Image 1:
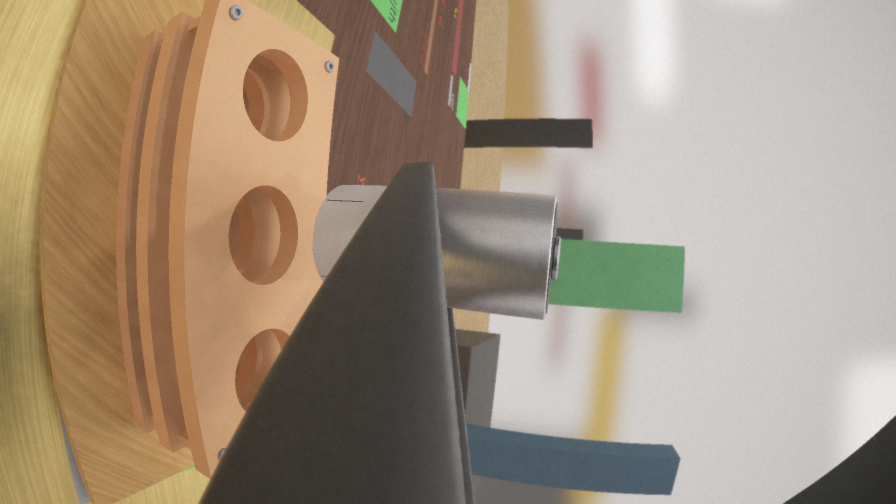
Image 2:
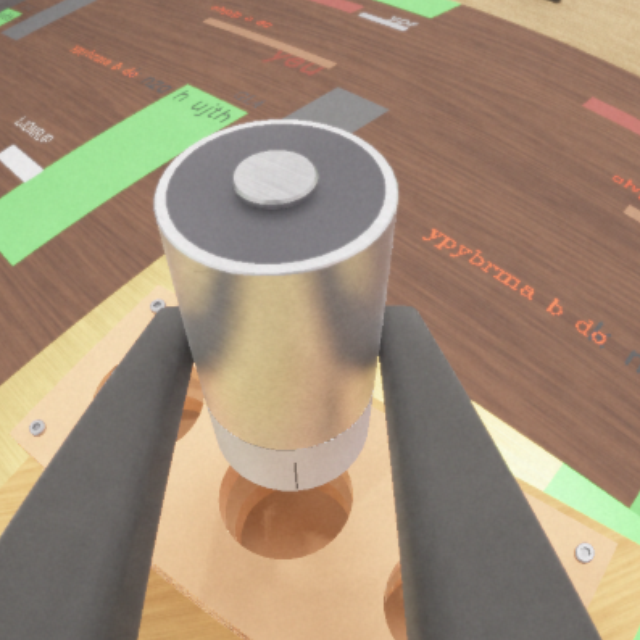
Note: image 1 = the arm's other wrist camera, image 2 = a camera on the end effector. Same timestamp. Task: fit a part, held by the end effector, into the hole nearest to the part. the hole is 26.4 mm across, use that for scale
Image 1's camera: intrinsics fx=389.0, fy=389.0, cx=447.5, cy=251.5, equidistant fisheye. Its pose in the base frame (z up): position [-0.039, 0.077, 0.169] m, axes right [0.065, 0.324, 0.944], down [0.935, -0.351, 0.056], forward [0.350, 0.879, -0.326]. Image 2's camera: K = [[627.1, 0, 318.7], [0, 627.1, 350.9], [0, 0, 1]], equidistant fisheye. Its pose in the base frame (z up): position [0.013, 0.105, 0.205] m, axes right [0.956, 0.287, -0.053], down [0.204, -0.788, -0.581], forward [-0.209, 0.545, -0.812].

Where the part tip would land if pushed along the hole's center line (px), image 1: (280, 234)
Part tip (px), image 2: (291, 420)
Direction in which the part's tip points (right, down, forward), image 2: [0.00, 0.59, 0.81]
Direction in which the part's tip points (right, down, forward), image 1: [-0.95, -0.10, 0.29]
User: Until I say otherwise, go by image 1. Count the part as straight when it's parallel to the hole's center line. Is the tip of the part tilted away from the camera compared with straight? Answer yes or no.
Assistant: no
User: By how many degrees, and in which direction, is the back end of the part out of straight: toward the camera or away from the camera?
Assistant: 2.1°, away from the camera
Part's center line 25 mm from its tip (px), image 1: (438, 246)
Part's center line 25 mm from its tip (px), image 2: (284, 329)
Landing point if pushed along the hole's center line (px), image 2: (301, 473)
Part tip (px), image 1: (342, 237)
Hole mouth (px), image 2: (285, 495)
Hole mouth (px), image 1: (266, 235)
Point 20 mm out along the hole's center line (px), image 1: (324, 238)
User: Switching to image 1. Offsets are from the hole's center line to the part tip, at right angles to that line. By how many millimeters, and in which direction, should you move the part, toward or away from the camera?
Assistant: 6 mm toward the camera
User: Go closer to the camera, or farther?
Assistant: Closer.
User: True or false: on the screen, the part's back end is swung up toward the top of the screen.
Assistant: False
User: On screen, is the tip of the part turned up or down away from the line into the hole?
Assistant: up
